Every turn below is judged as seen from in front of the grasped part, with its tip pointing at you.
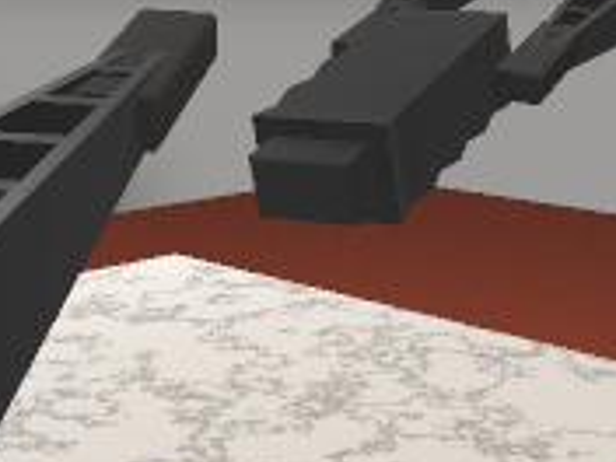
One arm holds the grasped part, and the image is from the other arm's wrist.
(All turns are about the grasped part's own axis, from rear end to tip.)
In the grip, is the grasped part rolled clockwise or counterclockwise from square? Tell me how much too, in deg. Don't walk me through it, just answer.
counterclockwise, 7 degrees
